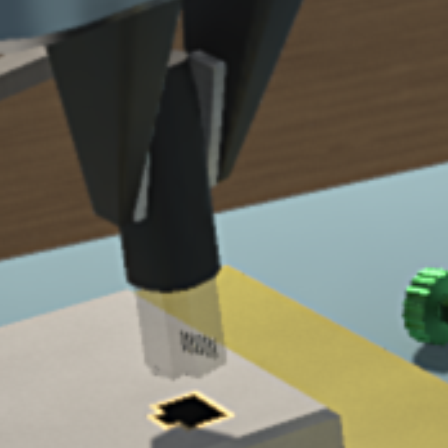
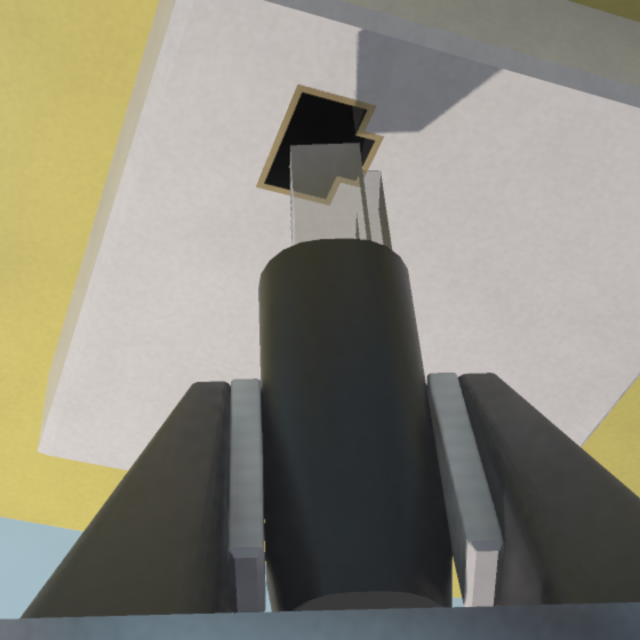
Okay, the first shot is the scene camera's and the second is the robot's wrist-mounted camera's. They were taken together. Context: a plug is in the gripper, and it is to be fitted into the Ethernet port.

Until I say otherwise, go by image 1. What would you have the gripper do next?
Roll the plug 20° clockwise, as seen from its back end. Shift the plug 0.9 mm away from the viewer. Then slide it straight in.
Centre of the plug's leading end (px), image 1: x=186, y=365
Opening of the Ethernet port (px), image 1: x=191, y=411
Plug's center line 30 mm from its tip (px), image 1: x=161, y=186
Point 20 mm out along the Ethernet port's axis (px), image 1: x=175, y=294
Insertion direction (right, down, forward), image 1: [0.09, 0.94, 0.32]
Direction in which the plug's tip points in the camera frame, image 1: [0.09, 0.94, 0.33]
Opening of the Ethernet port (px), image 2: x=314, y=147
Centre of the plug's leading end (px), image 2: x=323, y=190
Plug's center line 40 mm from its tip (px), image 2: x=353, y=518
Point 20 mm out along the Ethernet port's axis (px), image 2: x=324, y=275
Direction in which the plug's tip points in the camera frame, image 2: [-0.01, -0.71, 0.70]
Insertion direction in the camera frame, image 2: [-0.01, -0.71, 0.70]
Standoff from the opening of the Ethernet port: 8.3 mm
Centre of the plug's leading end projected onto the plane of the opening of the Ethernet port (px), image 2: x=319, y=141
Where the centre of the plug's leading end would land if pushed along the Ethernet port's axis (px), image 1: x=193, y=413
